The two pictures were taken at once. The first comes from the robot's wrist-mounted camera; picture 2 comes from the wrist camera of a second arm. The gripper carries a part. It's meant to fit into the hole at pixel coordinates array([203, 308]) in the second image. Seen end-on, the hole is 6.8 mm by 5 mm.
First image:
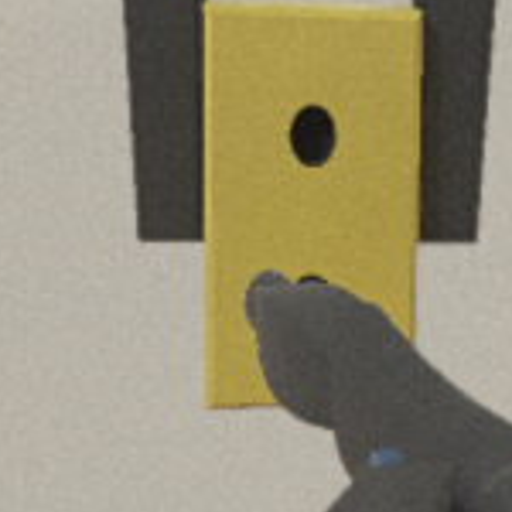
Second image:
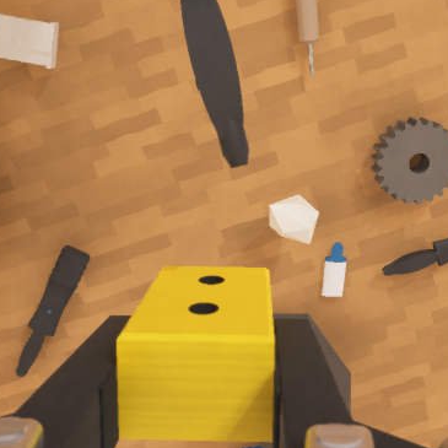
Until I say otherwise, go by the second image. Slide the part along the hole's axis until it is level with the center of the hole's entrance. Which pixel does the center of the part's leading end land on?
[238, 288]

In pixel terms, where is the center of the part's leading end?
[239, 166]

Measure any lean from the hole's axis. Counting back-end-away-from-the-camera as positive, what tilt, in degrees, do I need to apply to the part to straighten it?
-4 degrees

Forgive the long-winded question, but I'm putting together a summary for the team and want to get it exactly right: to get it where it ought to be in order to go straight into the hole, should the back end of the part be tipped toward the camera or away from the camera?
Toward

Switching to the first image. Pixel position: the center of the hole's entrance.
[313, 136]

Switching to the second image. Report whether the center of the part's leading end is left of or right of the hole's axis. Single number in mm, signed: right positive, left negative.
6

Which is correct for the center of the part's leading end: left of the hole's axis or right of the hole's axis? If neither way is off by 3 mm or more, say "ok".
Right

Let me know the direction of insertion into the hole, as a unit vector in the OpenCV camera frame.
[-0.01, 0.98, 0.19]

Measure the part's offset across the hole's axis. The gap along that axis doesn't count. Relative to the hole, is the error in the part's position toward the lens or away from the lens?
Away from the lens

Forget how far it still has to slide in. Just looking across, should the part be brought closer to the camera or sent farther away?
closer

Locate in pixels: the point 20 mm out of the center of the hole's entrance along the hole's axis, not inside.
[203, 184]

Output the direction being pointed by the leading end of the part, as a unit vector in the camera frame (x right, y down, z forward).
[0.24, 0.96, 0.13]

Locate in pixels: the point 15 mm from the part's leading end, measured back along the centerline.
[218, 80]

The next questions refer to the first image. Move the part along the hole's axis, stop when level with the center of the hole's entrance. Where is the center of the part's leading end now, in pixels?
[262, 254]

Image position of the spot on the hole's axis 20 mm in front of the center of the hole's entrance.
[318, 161]

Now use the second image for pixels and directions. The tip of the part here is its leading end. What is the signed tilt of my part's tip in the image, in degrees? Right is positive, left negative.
15°

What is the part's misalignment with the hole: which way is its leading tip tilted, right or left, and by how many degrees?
Right, 15 degrees

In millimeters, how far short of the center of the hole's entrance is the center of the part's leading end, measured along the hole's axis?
22 mm

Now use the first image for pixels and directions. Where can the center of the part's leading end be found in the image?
[262, 296]

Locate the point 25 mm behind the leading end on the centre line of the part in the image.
[342, 372]
